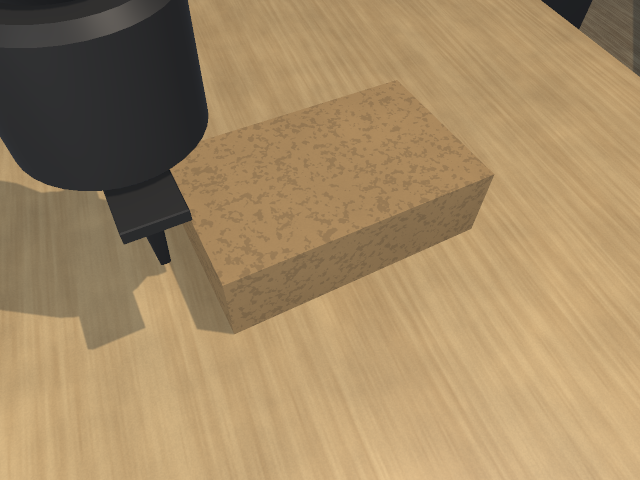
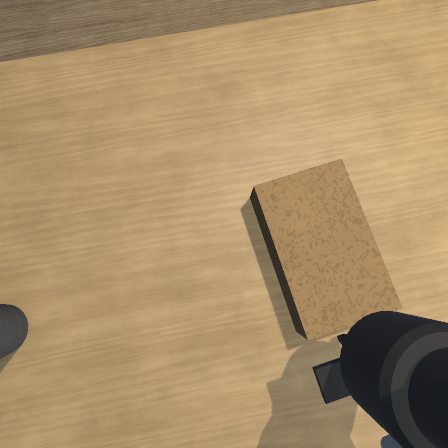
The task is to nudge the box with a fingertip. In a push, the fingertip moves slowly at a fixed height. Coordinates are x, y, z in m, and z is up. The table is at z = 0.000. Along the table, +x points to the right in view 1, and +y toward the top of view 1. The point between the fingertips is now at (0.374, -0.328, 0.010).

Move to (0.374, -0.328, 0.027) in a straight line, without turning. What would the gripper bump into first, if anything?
Nothing
